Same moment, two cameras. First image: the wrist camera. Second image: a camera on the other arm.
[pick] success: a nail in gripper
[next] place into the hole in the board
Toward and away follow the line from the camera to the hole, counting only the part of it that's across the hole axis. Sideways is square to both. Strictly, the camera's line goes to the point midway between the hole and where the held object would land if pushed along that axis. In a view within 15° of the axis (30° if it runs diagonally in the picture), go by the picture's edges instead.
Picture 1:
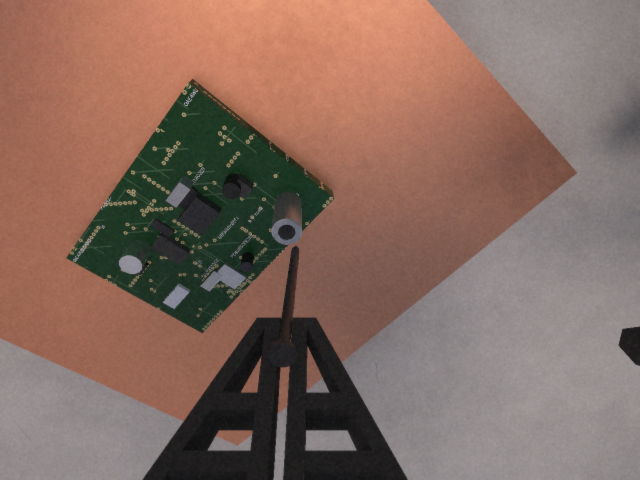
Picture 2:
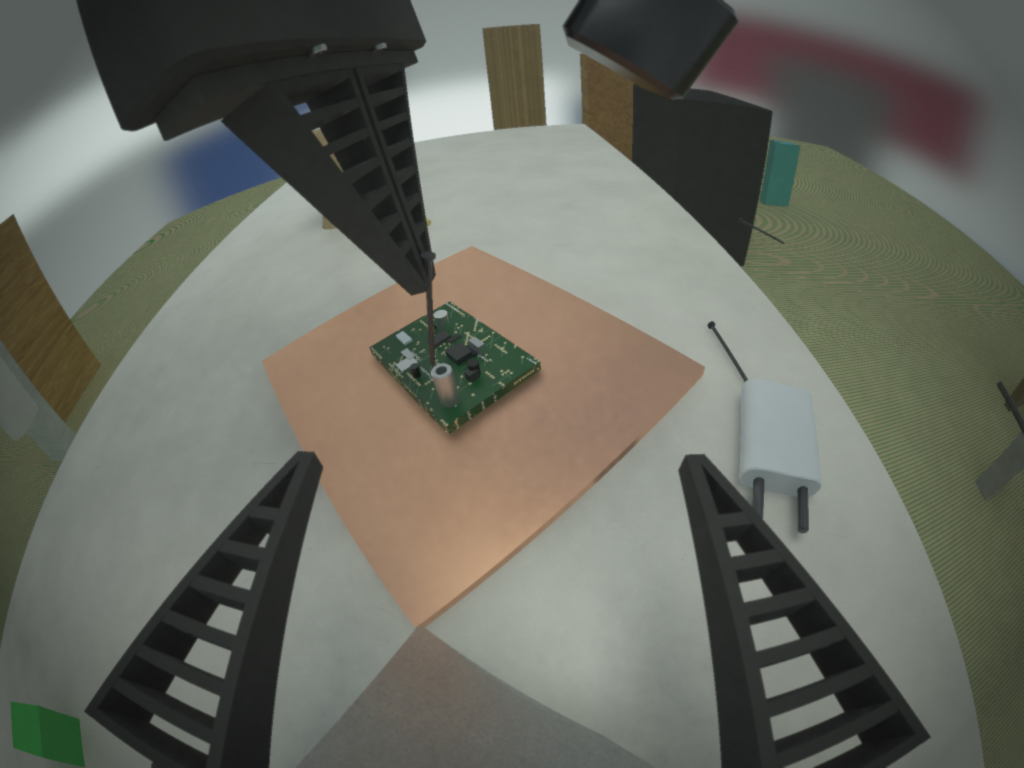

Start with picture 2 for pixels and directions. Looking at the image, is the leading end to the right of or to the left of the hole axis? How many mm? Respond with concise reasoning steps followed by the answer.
Leading end at (432, 367), hole at (441, 370)
Gap along the axis ≈ 3.7 mm
Pushed straight in, it lands at (435, 374)
Its miss has a component of 7.1 px left
Scale that way ≈ 2.63 px/mm
Offset = 7.1 / 2.63 = 2.7 mm
Answer: left, 2.7 mm
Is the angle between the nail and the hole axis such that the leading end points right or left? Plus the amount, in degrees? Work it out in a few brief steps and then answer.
Leading end at (432, 367)
30 mm back along its center line: (429, 299)
If it were straight, that would be at (412, 300)
The difference has a component of 16.4 px right
At about 3.07 px/mm, that's 16.4 / 3.07 = 5.3 mm
Its tail end leans asin(5.3 / 30) = 10° that way, so its leading end points left
Answer: left, 10 degrees
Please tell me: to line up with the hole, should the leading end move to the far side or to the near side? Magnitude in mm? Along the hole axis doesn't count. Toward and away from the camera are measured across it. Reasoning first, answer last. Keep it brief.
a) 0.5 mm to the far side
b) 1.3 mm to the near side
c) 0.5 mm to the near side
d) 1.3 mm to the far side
Picture 2: leading end at (432, 367), hole at (441, 370)
Picture 1: leading end at (296, 245), hole at (286, 232)
Let g be the gap along the axis, d the offset away from picture 2's camera, and s the offset to the right in picture 2
s ≈ -2.7 mm
In picture 2 it looks 1.9 mm out along the axis: 0.75 g + 0.66 d + 0.01 s = 1.9
In picture 1 it looks 2.5 mm across the axis (right is positive): -0.86 d - 0.51 s = 2.5
Solving: g = 3.7 mm, d = -1.3 mm
Answer: d
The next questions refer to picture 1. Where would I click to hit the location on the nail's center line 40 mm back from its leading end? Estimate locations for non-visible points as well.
(285, 332)
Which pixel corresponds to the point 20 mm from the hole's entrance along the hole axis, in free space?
(284, 277)
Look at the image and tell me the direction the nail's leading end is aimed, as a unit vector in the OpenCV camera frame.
[0.00, -0.36, 0.93]
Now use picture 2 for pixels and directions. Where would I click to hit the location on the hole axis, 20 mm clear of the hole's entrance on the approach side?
(429, 329)
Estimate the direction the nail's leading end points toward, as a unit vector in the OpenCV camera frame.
[-0.11, 0.70, 0.70]
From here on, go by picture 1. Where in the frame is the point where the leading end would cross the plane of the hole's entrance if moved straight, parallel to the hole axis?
(296, 238)
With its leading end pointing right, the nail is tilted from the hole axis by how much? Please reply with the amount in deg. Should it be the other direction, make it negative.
3
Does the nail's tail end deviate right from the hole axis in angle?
no
